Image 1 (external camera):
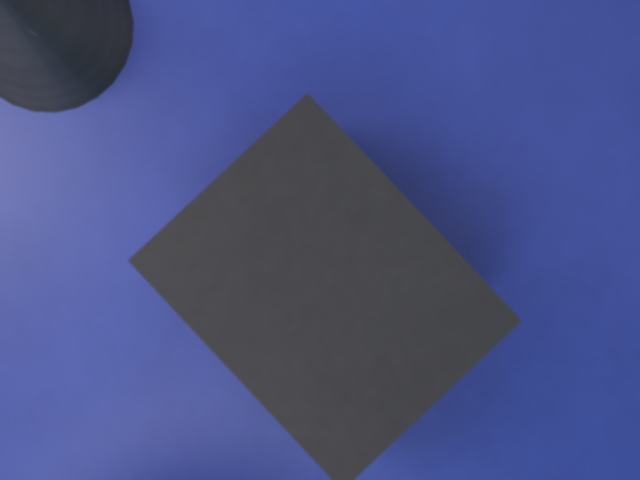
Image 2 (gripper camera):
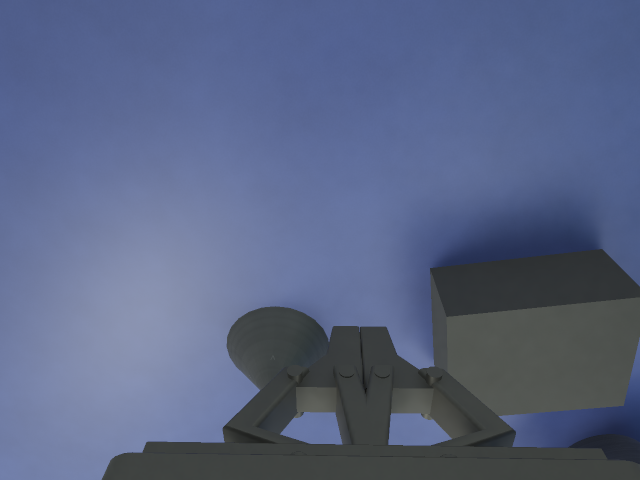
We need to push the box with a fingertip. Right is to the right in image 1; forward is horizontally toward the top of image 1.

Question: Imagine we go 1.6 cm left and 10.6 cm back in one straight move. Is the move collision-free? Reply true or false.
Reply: true
